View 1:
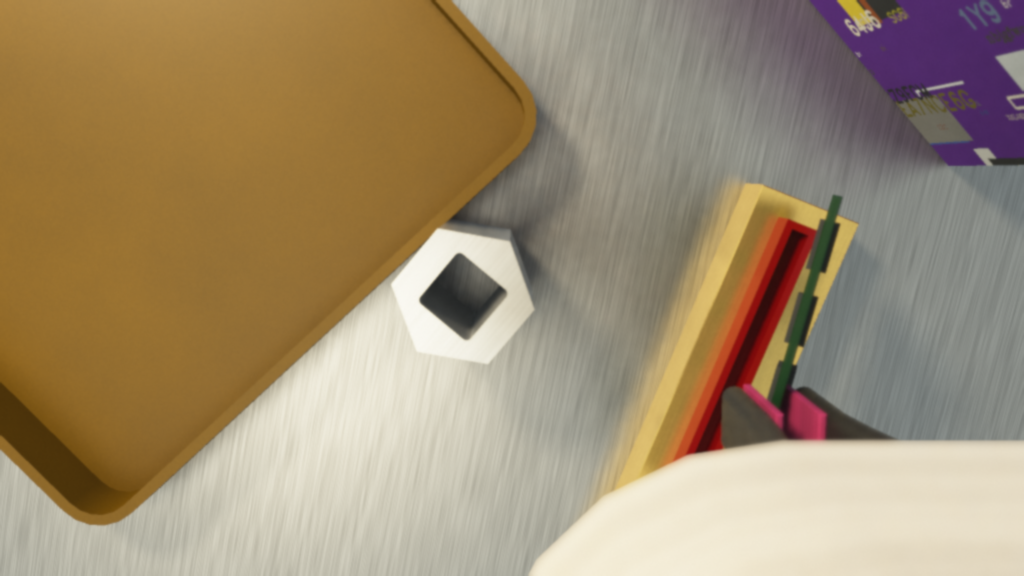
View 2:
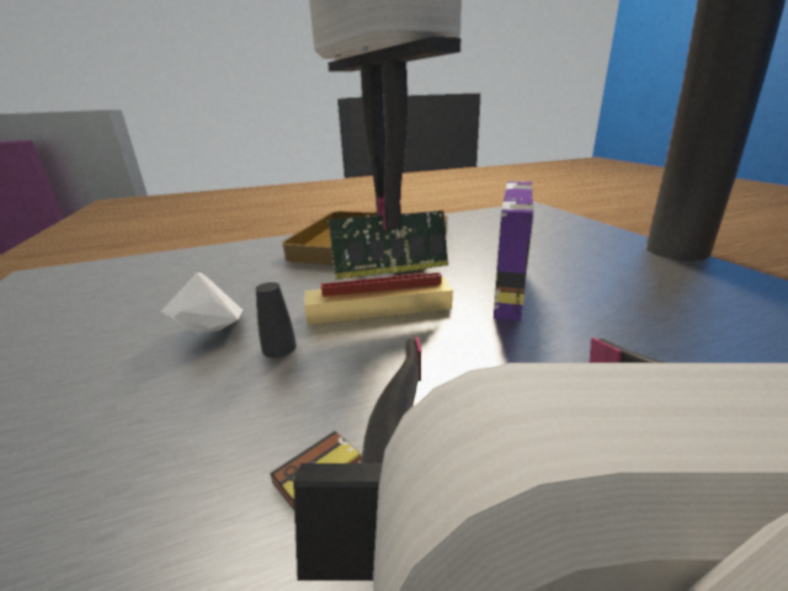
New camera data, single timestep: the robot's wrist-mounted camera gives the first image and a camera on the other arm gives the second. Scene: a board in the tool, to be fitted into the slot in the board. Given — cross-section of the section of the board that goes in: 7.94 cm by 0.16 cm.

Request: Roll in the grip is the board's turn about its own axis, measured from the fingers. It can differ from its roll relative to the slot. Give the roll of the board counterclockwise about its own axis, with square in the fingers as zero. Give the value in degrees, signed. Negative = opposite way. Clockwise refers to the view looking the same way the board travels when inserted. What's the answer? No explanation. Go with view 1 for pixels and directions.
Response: -16
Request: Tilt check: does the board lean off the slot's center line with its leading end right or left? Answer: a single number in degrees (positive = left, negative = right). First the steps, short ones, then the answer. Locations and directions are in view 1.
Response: Leading end at (778, 396)
10 mm back along its center line: (776, 403)
If it were straight, that would be at (793, 409)
The difference has a component of 16.1 px left
At about 5.07 px/mm, that's 16.1 / 5.07 = 3.2 mm
Its back end leans asin(3.2 / 10) = 19° that way, so its leading end points right
=> -19
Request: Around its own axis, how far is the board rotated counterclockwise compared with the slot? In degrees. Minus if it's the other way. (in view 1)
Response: 7
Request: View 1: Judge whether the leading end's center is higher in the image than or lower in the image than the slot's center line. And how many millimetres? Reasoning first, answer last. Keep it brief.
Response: Leading end at (778, 396), slot at (723, 407)
Gap along the axis ≈ 7.3 mm
Pushed straight in, it lands at (768, 388)
Its miss has a component of 19.0 px toward the top of the picture
Scale that way ≈ 4.51 px/mm
Offset = 19.0 / 4.51 = 4.2 mm
=> higher, 4.2 mm
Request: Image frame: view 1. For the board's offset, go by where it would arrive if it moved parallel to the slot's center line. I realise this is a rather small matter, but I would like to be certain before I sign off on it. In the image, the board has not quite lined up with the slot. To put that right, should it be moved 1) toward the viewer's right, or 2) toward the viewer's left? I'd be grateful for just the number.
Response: 2
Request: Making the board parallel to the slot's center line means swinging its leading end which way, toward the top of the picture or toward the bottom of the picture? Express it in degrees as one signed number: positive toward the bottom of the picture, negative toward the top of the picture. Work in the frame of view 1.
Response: -6
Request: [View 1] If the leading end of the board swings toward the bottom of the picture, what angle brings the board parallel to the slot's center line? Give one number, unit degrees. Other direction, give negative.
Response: -6
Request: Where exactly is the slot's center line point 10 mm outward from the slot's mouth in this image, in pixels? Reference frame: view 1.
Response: (735, 419)
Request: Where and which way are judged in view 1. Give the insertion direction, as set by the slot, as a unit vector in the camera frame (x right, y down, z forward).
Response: [0.00, -0.13, 0.99]
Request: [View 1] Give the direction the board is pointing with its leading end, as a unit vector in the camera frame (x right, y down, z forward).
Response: [0.32, -0.02, 0.95]
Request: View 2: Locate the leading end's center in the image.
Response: (394, 272)
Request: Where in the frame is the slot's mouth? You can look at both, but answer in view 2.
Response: (382, 279)
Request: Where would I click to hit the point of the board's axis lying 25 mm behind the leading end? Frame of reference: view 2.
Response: (390, 235)
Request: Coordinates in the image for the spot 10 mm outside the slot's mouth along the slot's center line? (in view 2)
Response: (381, 266)
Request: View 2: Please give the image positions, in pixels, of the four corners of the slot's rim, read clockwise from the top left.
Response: (323, 284), (438, 272), (439, 274), (323, 286)
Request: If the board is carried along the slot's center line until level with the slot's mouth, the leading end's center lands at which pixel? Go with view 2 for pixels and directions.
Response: (394, 282)
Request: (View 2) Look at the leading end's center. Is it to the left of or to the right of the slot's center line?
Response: right
